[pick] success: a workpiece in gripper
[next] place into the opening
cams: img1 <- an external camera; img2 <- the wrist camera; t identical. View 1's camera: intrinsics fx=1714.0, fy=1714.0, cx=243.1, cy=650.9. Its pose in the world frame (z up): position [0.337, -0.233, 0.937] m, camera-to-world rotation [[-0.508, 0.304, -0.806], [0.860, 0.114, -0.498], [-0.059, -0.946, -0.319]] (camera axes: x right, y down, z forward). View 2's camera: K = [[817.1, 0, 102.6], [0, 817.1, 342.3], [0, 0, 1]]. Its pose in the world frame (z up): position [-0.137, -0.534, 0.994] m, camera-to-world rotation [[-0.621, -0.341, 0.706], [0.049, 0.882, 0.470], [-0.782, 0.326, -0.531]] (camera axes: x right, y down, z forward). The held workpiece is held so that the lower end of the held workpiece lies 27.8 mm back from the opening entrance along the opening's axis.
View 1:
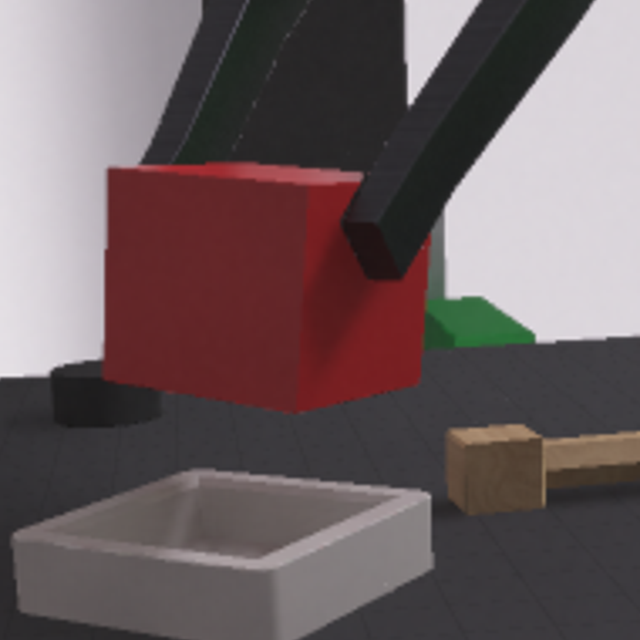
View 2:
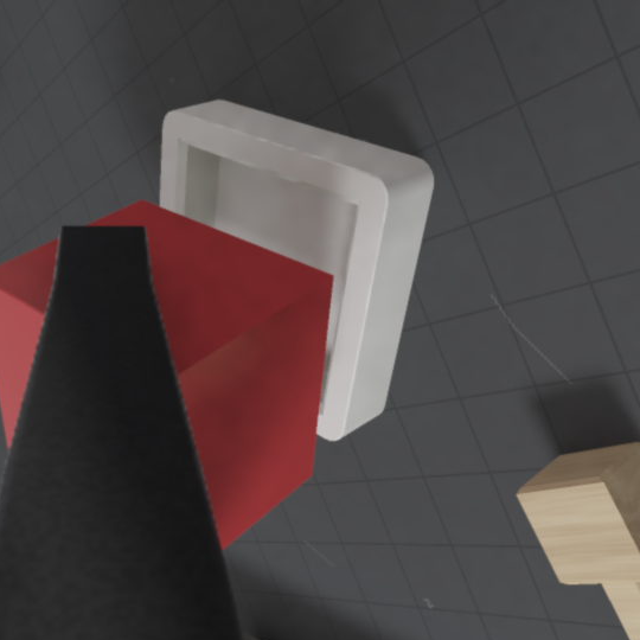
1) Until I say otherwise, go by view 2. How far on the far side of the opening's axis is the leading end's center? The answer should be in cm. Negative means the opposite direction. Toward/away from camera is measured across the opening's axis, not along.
-1.42

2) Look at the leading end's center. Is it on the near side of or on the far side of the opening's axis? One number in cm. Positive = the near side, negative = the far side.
1.42

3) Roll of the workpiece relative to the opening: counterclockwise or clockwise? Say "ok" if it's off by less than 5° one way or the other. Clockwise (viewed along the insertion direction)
ok

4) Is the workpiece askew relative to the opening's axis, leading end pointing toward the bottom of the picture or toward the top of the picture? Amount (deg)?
up, 5.9°

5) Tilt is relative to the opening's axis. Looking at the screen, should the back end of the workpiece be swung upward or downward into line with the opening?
upward
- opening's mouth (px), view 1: (224, 513)
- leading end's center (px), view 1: (263, 383)
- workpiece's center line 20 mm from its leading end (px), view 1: (267, 298)
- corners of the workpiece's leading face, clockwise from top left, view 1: (102, 380), (236, 357), (419, 385), (296, 414)
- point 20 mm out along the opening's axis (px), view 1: (218, 430)
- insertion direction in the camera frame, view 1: [0.06, 0.95, 0.32]
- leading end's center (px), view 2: (227, 335)
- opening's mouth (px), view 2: (249, 273)
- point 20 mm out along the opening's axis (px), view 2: (196, 295)
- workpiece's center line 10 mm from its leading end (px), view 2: (198, 353)
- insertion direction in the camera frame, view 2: [0.78, -0.33, 0.53]
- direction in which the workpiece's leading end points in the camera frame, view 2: [0.74, -0.42, 0.52]
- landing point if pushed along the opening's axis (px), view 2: (302, 300)
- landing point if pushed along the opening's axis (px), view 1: (270, 496)
